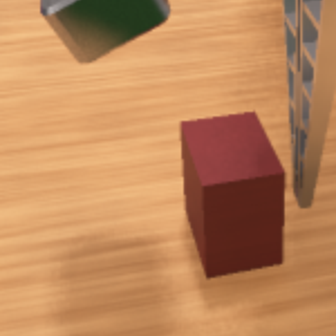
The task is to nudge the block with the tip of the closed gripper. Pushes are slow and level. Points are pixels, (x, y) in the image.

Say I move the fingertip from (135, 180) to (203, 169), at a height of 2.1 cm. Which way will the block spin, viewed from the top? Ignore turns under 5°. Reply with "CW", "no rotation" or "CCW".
CW
